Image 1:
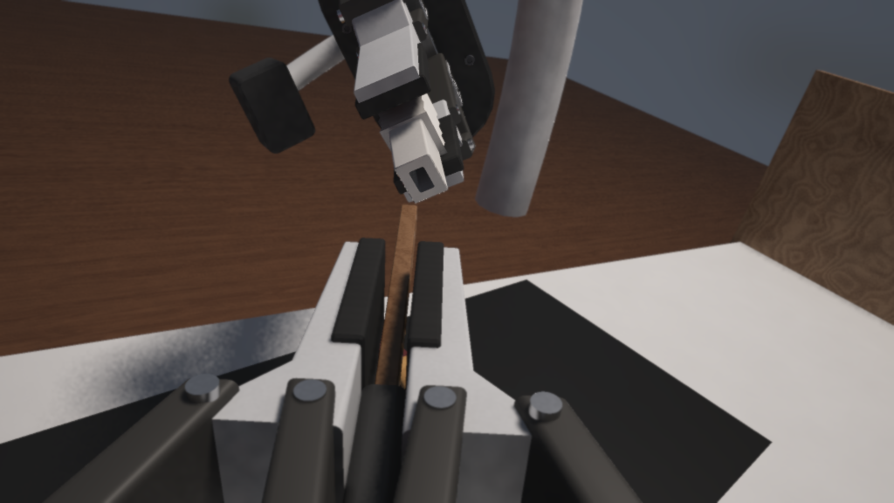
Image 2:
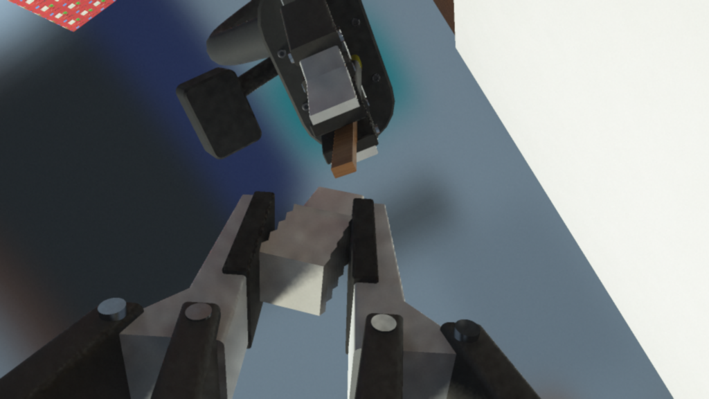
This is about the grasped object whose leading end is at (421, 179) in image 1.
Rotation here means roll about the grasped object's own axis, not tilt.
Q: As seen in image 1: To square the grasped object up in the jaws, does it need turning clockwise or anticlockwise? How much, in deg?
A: clockwise, 1 deg
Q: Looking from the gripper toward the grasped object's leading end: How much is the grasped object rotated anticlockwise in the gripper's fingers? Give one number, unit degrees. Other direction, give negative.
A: -1
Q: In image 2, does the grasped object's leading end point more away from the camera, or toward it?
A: away
